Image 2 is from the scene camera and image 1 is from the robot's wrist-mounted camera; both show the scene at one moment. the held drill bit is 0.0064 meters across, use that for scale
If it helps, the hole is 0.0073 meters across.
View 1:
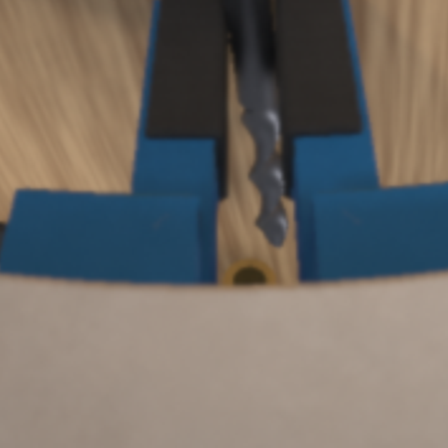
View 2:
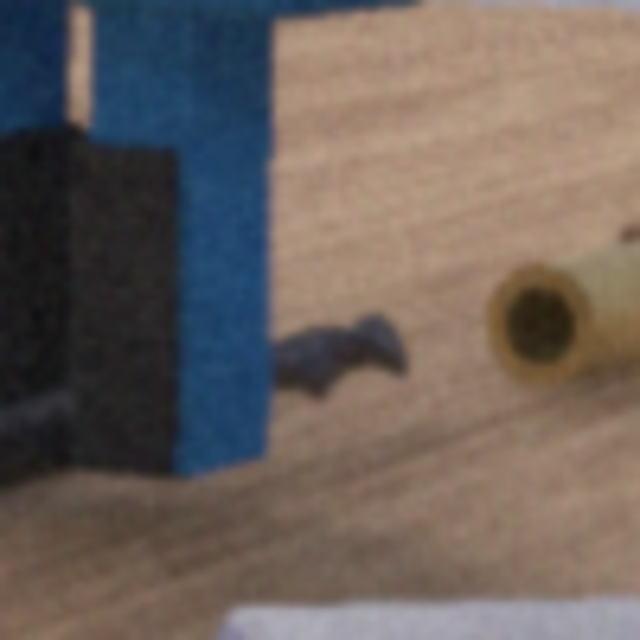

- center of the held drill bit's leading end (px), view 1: (272, 235)
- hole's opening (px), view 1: (249, 280)
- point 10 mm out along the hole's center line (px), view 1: (248, 259)
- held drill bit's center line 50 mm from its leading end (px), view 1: (254, 66)
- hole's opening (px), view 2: (540, 325)
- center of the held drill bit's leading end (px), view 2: (388, 345)
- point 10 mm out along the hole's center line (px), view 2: (489, 337)
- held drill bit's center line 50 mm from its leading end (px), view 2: (114, 418)
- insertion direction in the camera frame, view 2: [0.48, -0.13, 0.87]
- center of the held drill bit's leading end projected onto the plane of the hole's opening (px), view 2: (493, 321)
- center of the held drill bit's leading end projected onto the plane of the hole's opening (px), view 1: (272, 280)
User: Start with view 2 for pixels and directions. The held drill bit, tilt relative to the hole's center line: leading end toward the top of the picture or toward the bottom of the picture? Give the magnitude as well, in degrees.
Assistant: up, 1°
